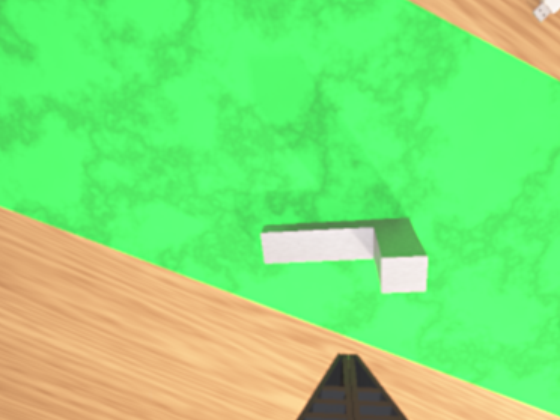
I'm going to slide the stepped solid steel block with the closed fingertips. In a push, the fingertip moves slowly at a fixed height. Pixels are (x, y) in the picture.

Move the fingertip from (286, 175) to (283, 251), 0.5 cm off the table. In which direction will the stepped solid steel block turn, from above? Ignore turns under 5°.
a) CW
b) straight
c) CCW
c
